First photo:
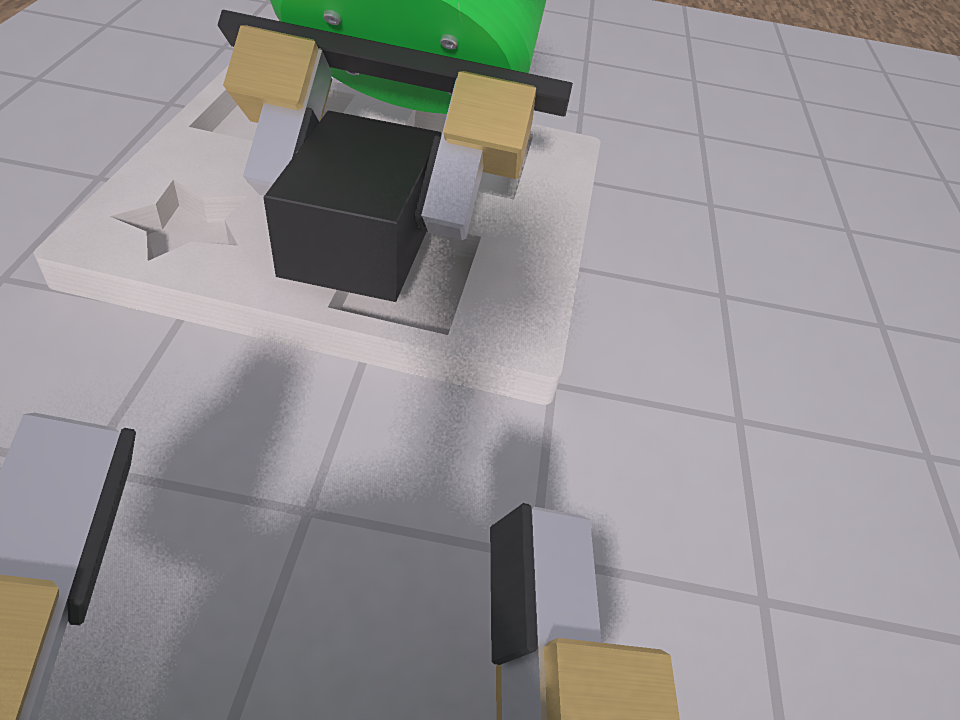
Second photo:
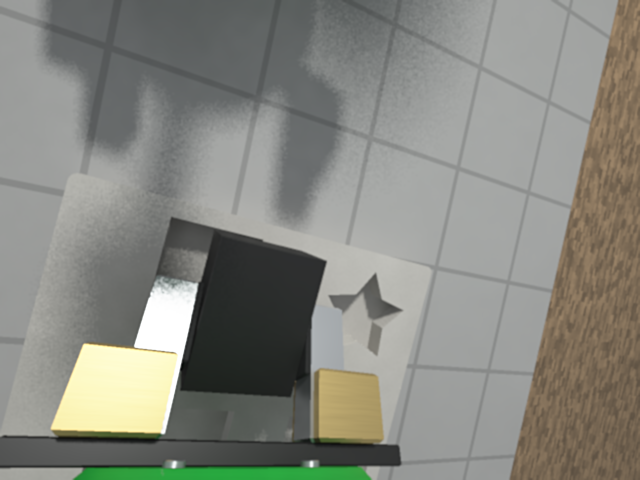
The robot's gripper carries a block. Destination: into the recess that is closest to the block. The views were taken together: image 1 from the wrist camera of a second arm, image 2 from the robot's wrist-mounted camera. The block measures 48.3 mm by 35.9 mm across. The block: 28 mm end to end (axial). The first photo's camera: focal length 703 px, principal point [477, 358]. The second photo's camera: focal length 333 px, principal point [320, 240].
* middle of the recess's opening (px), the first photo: [409, 269]
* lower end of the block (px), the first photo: [362, 240]
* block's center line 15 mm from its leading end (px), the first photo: [360, 200]
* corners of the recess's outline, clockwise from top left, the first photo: [377, 213], [481, 236], [448, 335], [327, 307]
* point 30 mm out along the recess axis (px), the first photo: [414, 189]
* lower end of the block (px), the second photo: [244, 299]
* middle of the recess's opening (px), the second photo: [203, 287]
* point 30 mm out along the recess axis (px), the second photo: [205, 309]
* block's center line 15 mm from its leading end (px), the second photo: [251, 310]
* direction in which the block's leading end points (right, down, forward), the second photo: [-0.37, -0.10, 0.92]
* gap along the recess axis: 7.2 mm
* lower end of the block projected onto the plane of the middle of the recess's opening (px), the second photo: [242, 294]
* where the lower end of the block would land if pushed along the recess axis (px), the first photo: [362, 258]
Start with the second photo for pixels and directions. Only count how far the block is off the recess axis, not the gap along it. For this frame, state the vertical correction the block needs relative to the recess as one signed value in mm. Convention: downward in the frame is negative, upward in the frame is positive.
+4.2 mm
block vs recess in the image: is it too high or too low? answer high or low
low
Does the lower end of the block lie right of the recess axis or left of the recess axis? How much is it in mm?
15.1 mm right
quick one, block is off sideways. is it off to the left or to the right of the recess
to the right
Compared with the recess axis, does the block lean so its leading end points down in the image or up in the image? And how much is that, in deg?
0 degrees
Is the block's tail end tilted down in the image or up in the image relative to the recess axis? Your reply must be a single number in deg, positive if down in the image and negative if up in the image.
0
